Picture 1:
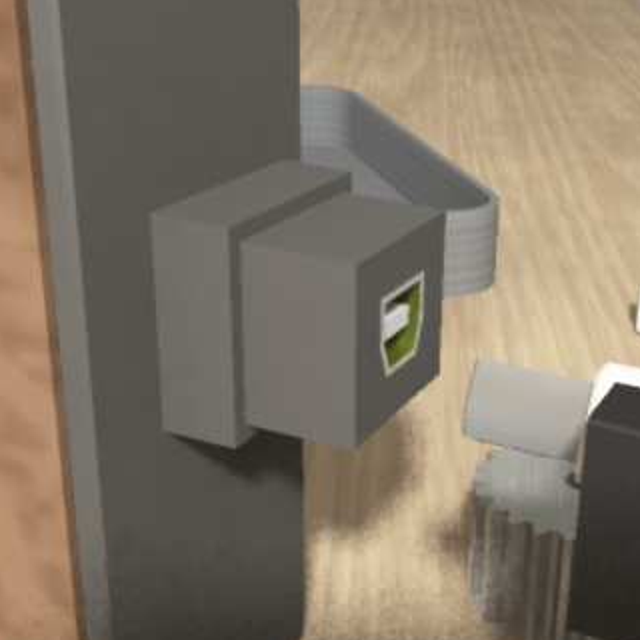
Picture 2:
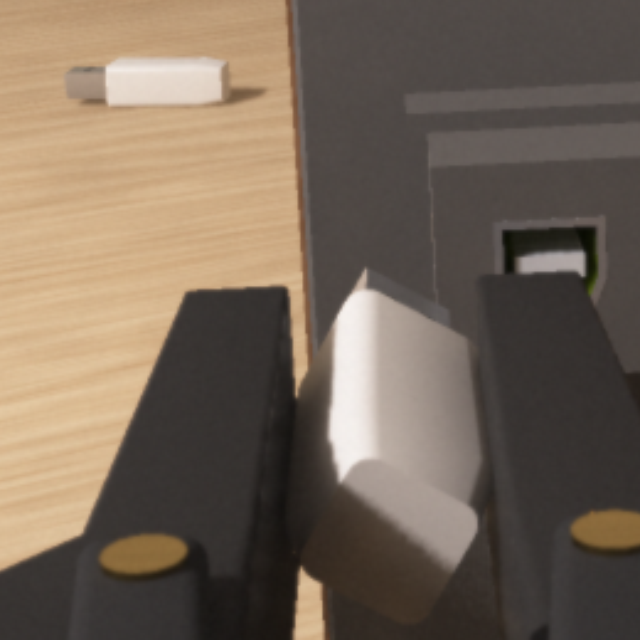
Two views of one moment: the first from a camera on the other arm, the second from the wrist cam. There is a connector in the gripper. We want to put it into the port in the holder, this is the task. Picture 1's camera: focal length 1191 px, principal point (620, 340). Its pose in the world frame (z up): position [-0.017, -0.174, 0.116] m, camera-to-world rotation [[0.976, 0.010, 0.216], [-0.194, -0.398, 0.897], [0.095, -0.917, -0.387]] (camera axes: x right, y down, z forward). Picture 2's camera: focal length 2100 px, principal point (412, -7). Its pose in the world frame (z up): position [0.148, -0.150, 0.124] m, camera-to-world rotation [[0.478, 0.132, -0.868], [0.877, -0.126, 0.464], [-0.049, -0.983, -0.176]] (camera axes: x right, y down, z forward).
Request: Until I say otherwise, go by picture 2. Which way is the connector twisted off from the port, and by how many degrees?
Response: Clockwise, 32°
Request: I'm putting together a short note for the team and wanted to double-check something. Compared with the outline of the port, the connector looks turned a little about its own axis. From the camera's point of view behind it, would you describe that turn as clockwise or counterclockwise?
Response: Clockwise
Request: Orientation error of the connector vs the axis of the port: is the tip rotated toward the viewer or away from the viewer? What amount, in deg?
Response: 0°
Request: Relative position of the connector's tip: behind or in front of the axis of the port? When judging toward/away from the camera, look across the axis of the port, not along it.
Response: in front
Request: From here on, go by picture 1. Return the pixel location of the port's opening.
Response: (402, 325)
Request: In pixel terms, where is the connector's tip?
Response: (479, 401)
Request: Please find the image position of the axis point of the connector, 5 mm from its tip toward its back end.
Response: (528, 412)
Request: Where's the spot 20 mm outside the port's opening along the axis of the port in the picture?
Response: (573, 361)
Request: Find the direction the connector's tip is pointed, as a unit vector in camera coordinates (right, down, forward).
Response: [-0.95, -0.19, 0.23]
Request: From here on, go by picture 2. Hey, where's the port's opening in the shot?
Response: (550, 269)
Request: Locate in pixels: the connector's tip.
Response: (387, 323)
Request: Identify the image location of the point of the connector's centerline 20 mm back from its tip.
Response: (388, 410)
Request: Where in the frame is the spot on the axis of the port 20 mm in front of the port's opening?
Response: (570, 342)
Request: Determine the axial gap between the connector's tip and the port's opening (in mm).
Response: 15
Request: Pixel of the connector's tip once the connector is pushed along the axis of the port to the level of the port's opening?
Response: (386, 268)
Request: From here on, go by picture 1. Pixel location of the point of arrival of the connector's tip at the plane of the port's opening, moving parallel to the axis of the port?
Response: (333, 368)
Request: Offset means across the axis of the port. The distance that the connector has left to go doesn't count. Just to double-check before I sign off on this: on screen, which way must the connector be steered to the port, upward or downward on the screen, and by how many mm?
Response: Upward, 6 mm
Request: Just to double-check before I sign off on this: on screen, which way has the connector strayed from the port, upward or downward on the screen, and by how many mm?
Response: Downward, 6 mm
